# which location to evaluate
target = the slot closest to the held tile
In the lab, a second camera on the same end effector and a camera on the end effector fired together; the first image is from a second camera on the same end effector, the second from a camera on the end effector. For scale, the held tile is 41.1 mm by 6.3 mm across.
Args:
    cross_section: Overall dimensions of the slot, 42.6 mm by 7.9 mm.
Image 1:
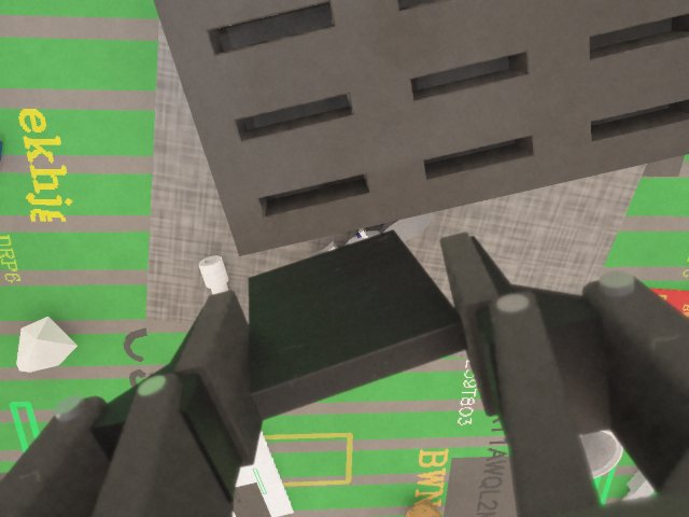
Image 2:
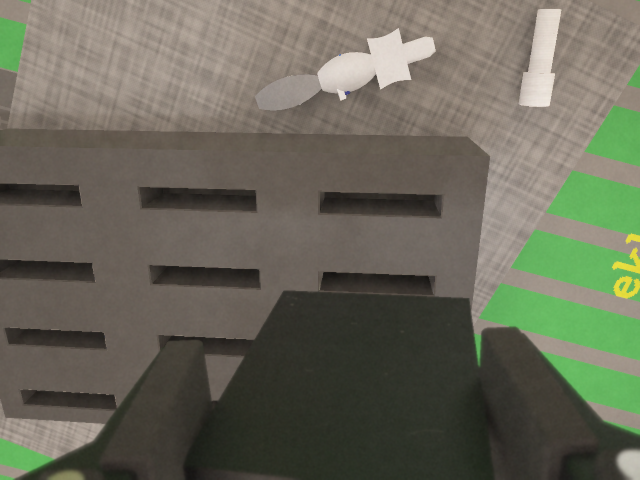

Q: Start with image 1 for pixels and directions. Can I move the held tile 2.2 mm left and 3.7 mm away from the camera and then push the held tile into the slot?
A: Not yet. Tilt the held tile's tail end 6.2° left and 2.5° away from the camera, pivoting on its leading end. Twist it 3.3° clockwise, as seen from its tail end. Then make that move, and push it straight in.

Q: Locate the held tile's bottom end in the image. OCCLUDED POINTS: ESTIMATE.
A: (324, 263)

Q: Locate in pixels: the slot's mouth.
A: (314, 195)

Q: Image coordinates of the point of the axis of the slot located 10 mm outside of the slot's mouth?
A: (314, 204)

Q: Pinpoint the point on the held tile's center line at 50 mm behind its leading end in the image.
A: (360, 364)

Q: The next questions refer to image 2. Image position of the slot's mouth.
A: (380, 204)

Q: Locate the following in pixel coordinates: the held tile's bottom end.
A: (373, 306)

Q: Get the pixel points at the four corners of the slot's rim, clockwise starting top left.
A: (319, 192), (442, 195), (440, 217), (319, 213)

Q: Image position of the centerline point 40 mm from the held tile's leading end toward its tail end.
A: (345, 433)

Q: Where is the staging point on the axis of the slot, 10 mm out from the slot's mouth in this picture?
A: (380, 213)

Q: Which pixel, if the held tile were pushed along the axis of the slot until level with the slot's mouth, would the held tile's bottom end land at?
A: (371, 212)

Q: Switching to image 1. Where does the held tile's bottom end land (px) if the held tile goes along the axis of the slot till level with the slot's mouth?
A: (319, 186)

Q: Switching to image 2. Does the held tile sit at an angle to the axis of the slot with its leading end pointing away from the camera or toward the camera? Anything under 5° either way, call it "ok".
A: ok
